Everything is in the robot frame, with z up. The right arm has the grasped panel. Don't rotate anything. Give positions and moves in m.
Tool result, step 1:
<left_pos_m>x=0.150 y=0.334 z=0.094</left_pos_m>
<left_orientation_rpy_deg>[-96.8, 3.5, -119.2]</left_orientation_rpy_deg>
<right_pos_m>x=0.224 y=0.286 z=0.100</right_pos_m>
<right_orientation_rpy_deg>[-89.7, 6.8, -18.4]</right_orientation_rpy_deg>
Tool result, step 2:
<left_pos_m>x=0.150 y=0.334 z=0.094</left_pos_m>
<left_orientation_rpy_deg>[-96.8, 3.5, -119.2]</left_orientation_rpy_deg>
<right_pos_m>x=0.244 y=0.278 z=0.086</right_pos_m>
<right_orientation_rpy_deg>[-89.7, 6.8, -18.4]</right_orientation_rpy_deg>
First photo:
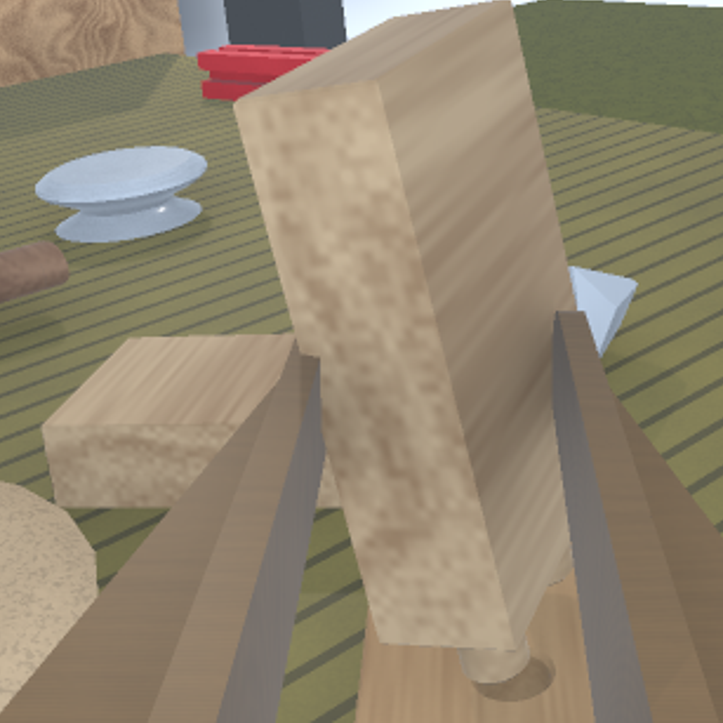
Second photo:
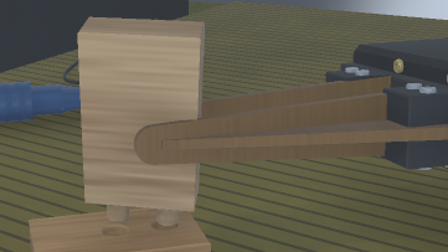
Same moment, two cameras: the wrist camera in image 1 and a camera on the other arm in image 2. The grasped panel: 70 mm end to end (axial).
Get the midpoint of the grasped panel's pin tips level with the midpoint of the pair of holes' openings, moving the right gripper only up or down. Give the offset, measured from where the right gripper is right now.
x=0.000 y=0.000 z=-0.002
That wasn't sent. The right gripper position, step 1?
x=0.224 y=0.286 z=0.100
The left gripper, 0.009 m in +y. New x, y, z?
x=0.150 y=0.343 z=0.094
